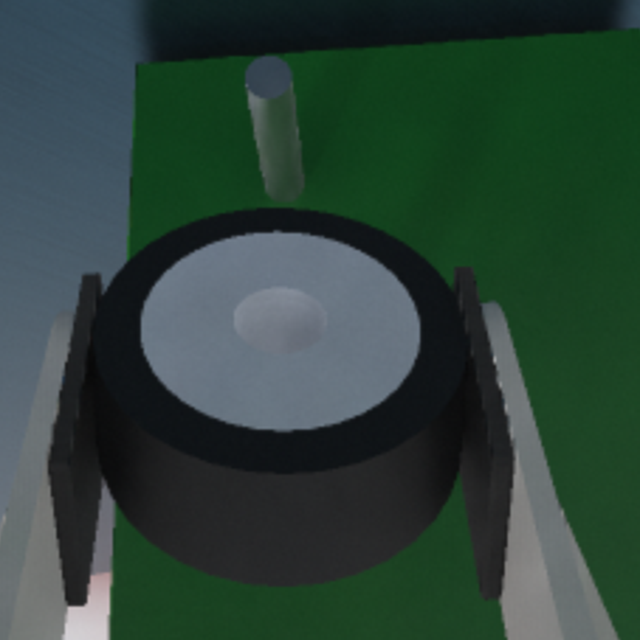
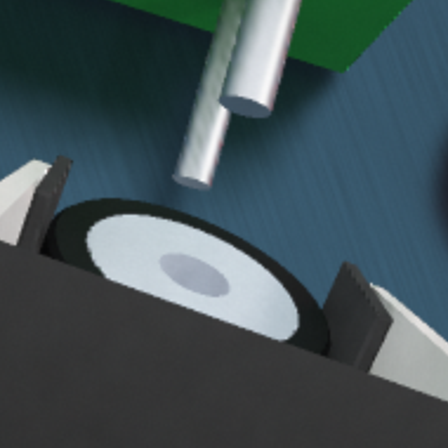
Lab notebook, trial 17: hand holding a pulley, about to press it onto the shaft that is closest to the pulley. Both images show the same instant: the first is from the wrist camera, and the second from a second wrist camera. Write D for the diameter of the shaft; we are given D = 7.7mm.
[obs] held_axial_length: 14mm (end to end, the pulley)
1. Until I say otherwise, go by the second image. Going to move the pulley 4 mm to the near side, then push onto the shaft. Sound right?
Not yet. That move goes the wrong way. Swing the pulley's tail end 8.9° right and 33.4° to the near side, pivoting on its leading end. Move the pulley 4 mm to the far side. Then slide it straight on.
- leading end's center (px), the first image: (278, 423)
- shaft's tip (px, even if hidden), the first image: (282, 436)
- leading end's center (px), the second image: (195, 274)
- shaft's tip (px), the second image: (244, 106)
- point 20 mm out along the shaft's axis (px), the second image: (207, 240)
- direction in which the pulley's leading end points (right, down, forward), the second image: [0.37, -0.82, -0.44]
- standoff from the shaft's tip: 26 mm
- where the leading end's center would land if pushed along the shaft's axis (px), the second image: (244, 95)
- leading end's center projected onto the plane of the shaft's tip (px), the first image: (292, 474)
